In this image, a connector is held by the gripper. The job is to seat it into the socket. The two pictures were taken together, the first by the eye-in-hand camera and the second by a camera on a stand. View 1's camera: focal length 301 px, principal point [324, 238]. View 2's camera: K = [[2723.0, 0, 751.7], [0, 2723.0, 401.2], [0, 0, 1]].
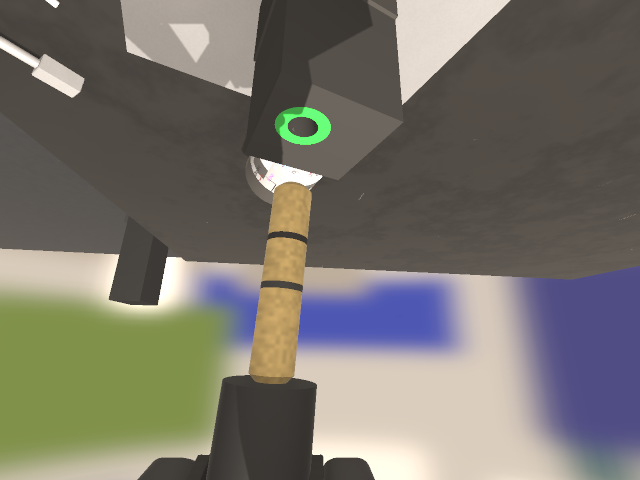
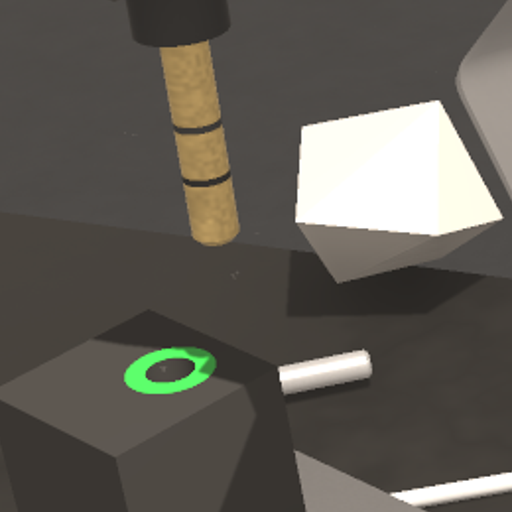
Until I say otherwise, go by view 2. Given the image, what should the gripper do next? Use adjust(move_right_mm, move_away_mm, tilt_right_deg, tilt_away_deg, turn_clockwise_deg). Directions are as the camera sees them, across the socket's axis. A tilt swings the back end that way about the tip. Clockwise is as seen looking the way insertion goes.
adjust(-9.8, 5.7, -2, -3, 0)
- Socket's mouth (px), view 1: [302, 127]
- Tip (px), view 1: [293, 188]
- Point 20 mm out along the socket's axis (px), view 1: [298, 207]
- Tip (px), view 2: [217, 238]
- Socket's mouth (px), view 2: [170, 370]
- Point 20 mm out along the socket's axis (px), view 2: [143, 244]
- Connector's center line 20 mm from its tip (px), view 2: [193, 101]
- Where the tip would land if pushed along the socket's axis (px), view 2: [244, 375]
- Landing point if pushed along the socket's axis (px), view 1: [299, 88]

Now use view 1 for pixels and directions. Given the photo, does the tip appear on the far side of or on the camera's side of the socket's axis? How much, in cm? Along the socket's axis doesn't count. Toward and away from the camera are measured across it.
1.1 cm to the camera's side

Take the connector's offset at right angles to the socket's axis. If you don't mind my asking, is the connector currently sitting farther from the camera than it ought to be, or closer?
closer
